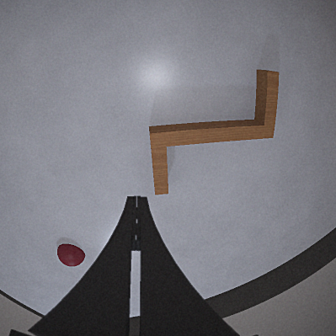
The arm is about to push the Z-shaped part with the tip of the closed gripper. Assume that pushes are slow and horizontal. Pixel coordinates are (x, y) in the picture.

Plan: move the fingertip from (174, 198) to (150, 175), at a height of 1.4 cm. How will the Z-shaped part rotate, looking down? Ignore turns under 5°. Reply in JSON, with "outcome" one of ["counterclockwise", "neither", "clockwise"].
{"outcome": "clockwise"}
